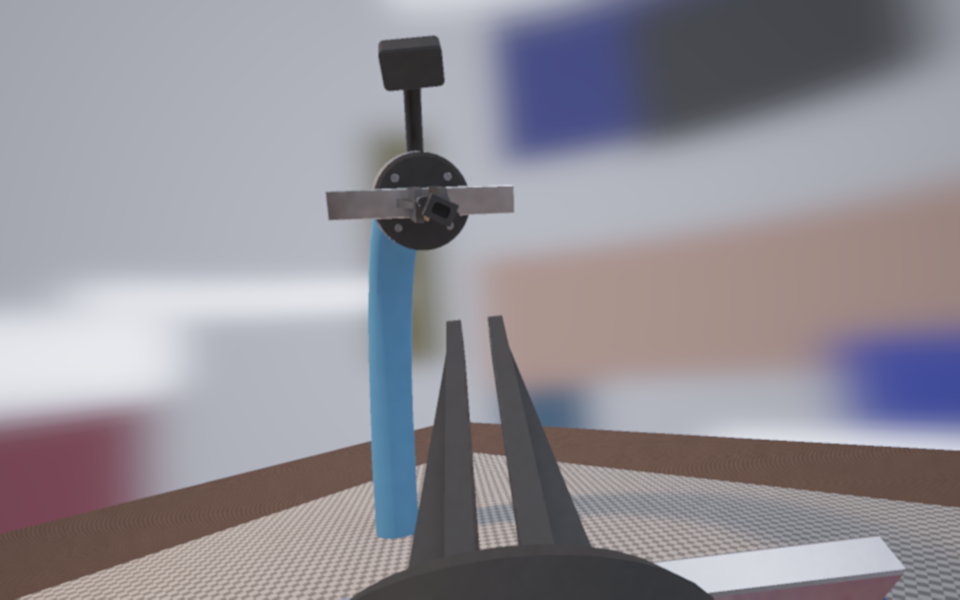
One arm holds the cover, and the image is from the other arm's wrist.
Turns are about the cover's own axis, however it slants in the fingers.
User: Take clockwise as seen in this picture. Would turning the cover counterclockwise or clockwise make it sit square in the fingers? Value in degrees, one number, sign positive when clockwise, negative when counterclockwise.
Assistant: -26.3
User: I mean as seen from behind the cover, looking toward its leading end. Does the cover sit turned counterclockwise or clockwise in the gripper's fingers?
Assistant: counterclockwise
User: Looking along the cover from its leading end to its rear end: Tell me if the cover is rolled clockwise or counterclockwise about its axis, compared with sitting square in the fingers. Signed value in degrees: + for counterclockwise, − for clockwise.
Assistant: -26.3
